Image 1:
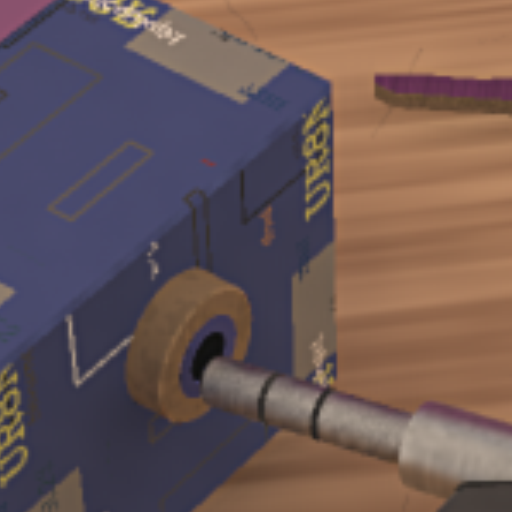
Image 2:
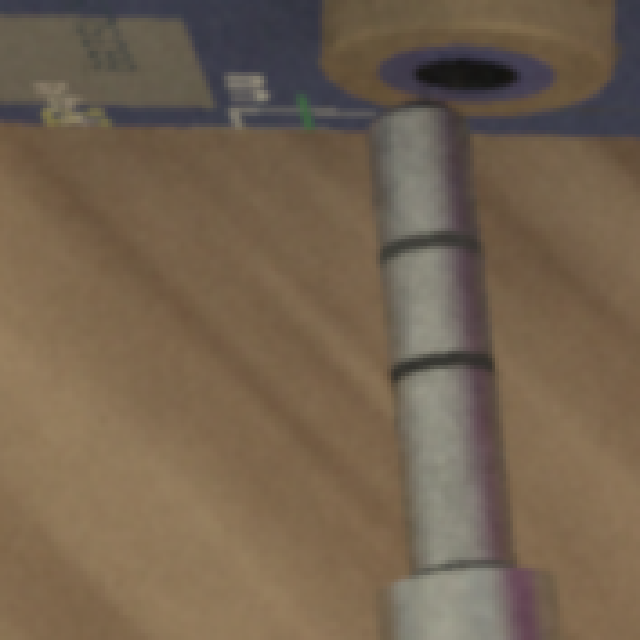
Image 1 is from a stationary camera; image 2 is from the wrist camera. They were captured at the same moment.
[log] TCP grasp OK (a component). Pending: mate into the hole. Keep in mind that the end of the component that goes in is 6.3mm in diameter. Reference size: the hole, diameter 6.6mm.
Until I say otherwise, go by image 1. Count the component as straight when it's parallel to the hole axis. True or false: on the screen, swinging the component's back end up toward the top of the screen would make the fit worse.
True

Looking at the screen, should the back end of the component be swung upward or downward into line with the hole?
downward

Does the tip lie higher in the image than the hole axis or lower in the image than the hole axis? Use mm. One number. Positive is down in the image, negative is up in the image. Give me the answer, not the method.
2.3

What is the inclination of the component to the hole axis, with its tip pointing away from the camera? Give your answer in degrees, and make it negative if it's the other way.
0.0

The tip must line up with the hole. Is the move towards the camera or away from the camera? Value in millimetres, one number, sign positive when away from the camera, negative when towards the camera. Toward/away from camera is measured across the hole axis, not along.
1.9

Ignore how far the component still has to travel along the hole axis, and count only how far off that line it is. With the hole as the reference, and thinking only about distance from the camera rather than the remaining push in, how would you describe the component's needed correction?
Further from the camera
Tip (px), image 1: (209, 378)
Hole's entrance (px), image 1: (207, 356)
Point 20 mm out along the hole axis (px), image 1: (335, 424)
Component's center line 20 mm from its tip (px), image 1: (348, 421)
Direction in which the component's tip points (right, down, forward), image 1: [-0.84, -0.34, 0.43]
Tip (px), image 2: (416, 114)
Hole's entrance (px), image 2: (466, 74)
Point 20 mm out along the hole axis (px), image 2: (457, 391)
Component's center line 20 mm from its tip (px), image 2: (448, 424)
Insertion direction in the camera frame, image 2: [0.03, -0.98, 0.20]
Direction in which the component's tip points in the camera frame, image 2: [-0.10, -0.95, 0.30]
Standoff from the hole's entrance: 2.7 mm
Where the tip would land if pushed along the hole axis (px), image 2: (417, 73)
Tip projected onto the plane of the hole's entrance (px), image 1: (192, 369)

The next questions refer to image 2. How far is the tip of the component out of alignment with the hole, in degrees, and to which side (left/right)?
7.3 degrees, left
